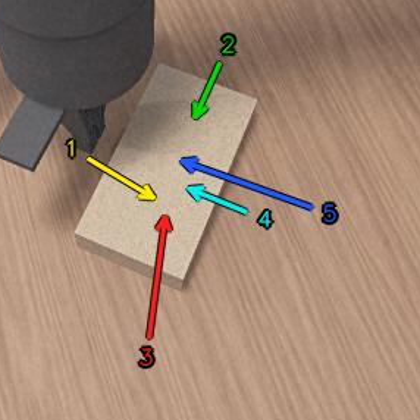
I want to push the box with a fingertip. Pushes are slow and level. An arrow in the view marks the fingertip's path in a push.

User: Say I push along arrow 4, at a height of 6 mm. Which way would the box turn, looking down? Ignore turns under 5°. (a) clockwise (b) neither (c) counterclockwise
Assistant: b
